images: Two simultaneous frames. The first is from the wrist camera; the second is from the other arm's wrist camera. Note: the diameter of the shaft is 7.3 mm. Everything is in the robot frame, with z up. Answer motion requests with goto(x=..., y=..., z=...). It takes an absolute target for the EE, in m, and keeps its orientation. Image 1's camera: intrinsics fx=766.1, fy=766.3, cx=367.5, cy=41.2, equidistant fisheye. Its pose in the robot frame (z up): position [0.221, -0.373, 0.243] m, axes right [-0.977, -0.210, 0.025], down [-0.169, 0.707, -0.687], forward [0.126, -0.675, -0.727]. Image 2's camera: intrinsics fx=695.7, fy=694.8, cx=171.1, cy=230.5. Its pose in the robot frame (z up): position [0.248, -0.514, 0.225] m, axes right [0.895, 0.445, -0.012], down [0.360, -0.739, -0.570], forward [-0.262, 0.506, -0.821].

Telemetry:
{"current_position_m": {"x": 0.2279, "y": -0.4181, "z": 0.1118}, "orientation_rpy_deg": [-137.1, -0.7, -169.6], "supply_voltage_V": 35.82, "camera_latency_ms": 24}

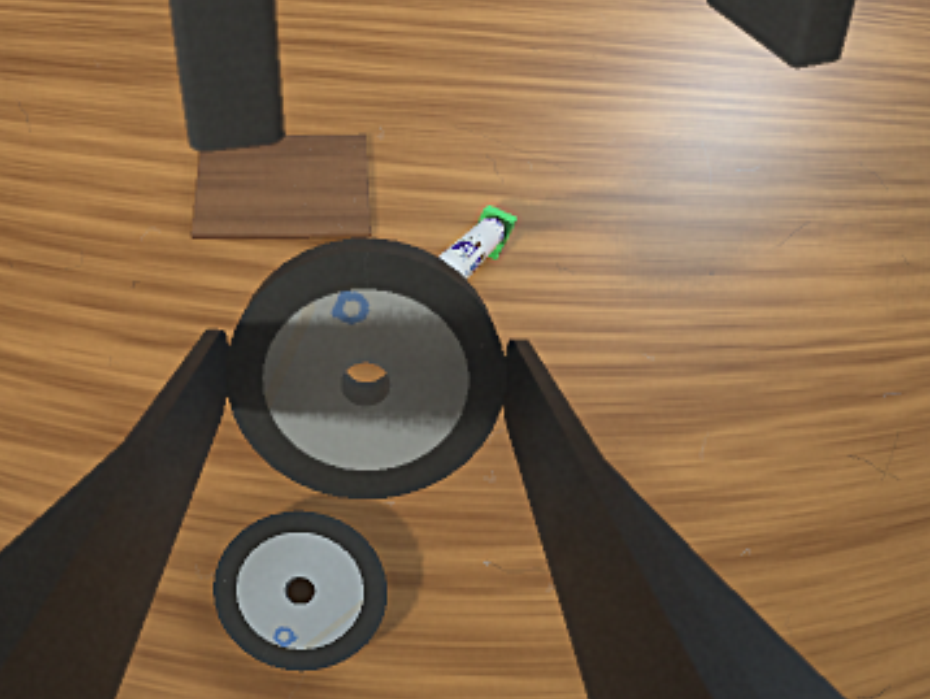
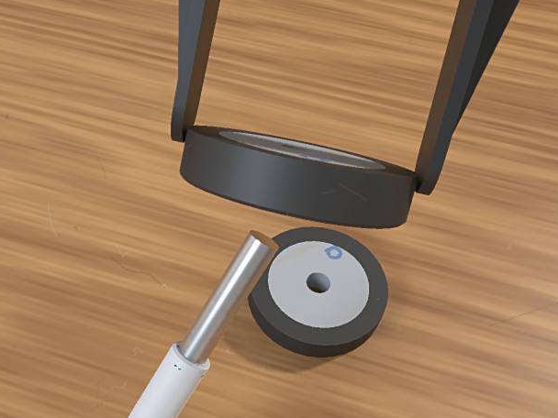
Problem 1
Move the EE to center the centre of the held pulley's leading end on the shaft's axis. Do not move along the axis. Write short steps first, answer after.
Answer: Now at {"x": 0.2279, "y": -0.4181, "z": 0.1118}
Move by {"x": 0.0005, "y": -0.0021, "z": 0.0017}
x: 0.2279 + 0.0005 = 0.2284
y: -0.4181 - 0.0021 = -0.4202
z: 0.1118 + 0.0017 = 0.1135
Final answer: goto(x=0.2284, y=-0.4202, z=0.1135)
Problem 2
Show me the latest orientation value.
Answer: [-137.1, -0.7, -169.6]
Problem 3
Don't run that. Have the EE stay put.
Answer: goto(x=0.2279, y=-0.4181, z=0.1118)
